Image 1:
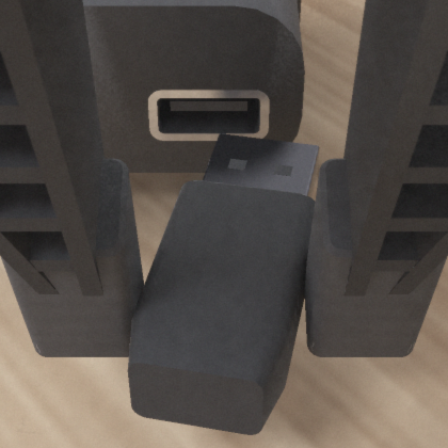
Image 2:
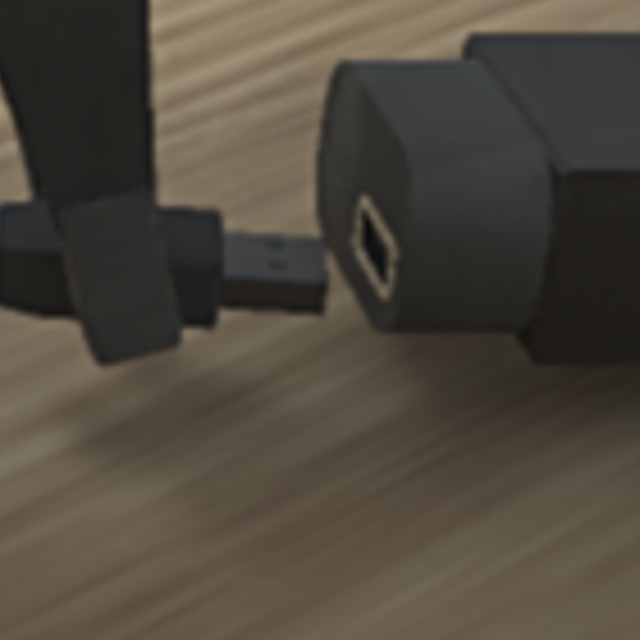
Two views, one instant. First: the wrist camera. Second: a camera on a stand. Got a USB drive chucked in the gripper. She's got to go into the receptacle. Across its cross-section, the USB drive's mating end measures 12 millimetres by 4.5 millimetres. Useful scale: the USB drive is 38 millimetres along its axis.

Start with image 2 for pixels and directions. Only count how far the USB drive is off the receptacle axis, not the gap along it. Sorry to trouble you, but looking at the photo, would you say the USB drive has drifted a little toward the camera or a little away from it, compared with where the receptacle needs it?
toward

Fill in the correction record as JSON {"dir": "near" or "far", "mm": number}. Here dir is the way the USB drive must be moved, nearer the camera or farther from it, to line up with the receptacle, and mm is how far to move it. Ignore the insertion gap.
{"dir": "far", "mm": 6}

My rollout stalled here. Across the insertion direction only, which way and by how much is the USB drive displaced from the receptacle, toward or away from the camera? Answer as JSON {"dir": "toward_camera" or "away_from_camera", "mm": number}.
{"dir": "toward_camera", "mm": 6}

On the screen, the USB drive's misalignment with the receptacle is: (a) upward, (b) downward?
(b) downward

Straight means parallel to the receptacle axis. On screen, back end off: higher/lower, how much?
Higher, 4°

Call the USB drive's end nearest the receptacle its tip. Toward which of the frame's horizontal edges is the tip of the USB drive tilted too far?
Toward the bottom edge

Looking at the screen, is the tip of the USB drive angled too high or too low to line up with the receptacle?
Too low

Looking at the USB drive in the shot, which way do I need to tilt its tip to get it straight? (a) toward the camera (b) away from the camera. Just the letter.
b

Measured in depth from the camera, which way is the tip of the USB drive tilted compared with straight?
Toward the camera

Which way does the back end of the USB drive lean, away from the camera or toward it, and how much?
Away from the camera, 11 degrees.
